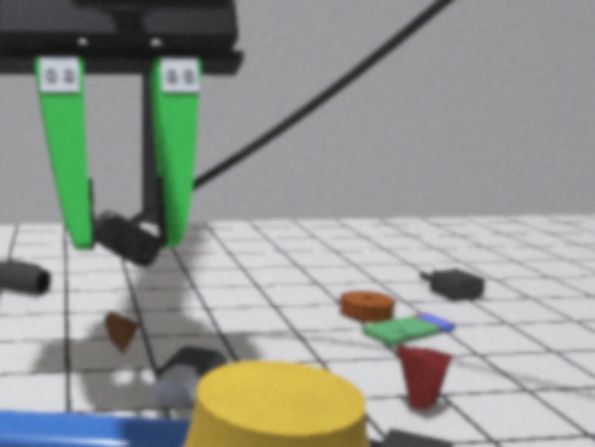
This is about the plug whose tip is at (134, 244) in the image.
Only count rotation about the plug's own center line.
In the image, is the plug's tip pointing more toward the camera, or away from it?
Toward
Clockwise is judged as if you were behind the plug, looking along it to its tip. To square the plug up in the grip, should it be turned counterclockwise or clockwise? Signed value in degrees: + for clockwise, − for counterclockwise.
31
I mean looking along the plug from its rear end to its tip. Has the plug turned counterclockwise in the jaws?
Yes
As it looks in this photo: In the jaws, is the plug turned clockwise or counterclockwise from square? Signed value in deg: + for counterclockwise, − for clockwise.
-31
